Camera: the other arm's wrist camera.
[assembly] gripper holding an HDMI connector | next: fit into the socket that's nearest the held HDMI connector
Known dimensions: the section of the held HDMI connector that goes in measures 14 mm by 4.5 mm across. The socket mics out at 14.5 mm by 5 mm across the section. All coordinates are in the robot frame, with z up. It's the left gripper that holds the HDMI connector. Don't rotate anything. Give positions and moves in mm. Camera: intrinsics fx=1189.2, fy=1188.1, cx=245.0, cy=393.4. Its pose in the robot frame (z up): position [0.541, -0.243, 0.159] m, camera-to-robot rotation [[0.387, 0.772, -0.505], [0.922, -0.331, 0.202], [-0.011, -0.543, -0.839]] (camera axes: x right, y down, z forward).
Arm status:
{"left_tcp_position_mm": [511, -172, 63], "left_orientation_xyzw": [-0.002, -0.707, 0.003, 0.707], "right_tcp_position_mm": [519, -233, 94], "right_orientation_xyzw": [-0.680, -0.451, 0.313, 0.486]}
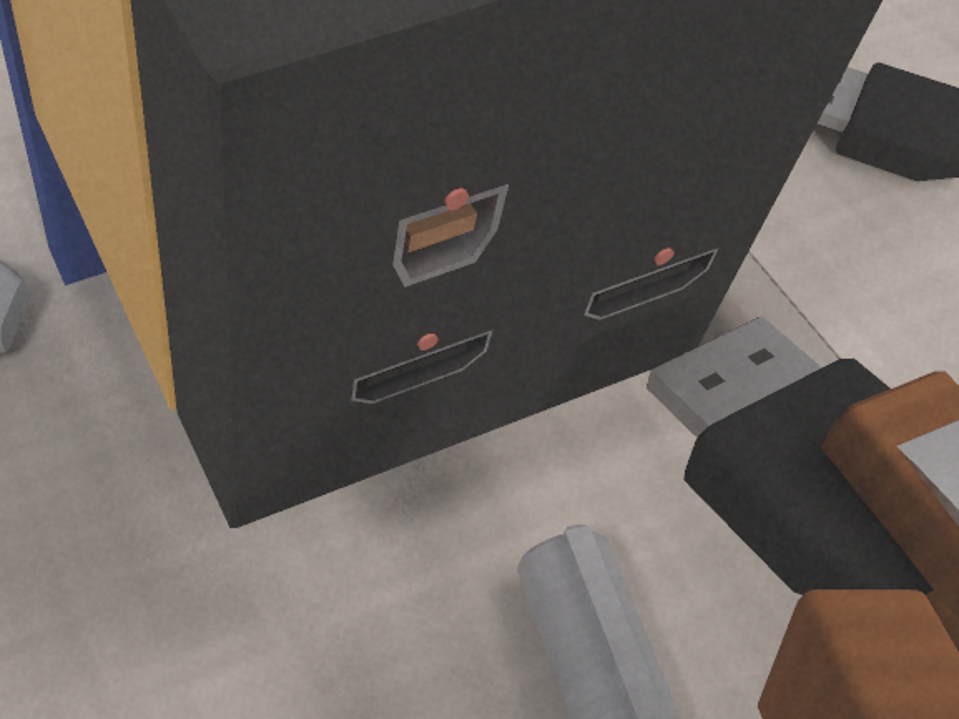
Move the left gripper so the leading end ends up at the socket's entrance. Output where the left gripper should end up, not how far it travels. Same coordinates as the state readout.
[501, -172, 63]
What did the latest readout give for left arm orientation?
[-0.002, -0.707, 0.003, 0.707]
